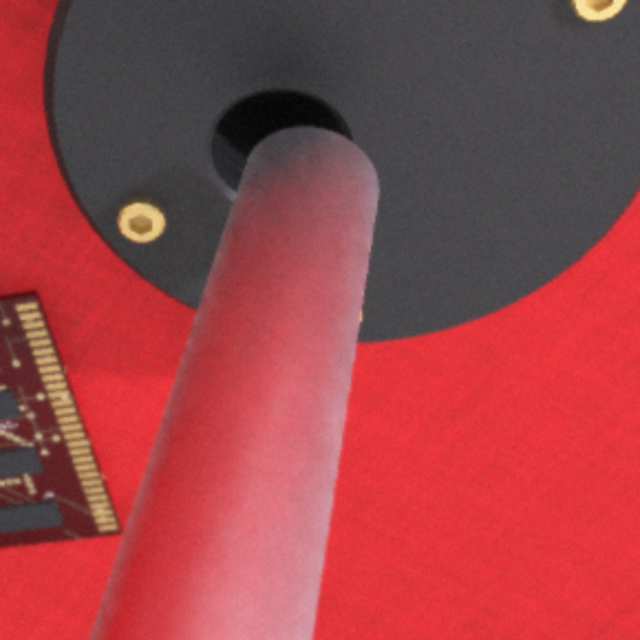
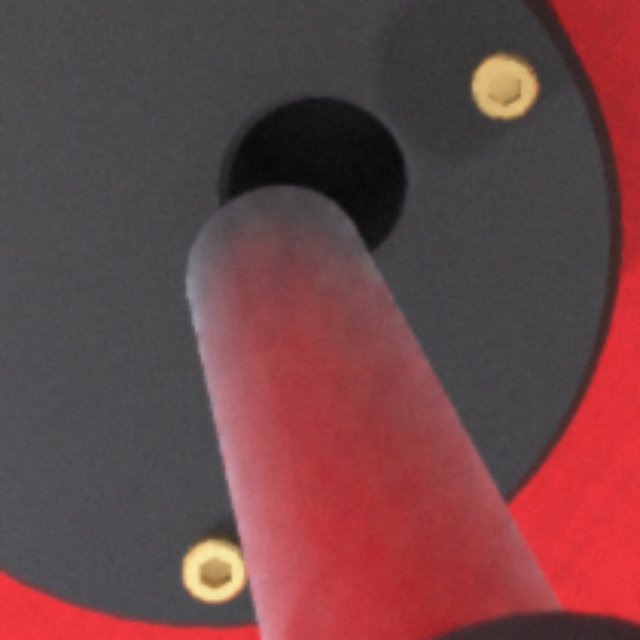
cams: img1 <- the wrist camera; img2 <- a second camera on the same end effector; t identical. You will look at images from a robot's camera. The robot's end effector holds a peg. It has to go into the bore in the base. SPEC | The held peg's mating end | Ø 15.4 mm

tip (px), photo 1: [310, 184]
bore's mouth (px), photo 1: [278, 153]
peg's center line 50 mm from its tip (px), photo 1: [227, 530]
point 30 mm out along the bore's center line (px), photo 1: [290, 310]
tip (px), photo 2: [276, 272]
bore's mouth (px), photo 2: [318, 187]
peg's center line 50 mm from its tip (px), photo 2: [386, 566]
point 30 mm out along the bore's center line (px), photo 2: [300, 302]
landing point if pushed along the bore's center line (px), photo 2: [285, 226]
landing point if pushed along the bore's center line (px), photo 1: [303, 127]

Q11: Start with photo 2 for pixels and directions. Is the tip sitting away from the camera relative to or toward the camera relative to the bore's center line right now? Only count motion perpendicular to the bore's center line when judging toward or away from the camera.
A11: away

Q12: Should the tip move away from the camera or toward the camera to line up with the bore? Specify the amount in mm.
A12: toward, 4.2 mm

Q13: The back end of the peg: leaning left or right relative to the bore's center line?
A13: right

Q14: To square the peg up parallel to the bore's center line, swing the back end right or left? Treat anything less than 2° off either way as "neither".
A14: left

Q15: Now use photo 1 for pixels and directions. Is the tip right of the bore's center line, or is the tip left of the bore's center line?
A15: right

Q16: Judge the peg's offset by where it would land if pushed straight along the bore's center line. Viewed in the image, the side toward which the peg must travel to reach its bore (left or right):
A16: Left
